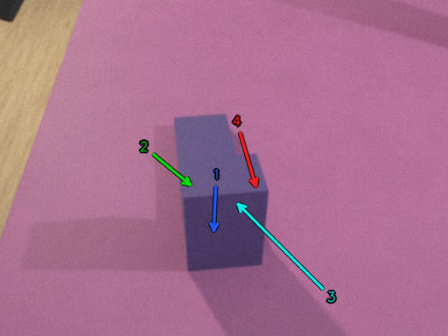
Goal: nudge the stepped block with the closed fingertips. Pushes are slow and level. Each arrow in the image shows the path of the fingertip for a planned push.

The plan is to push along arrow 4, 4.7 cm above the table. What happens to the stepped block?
It slides, and turns clockwise by about 10° (seen from above).
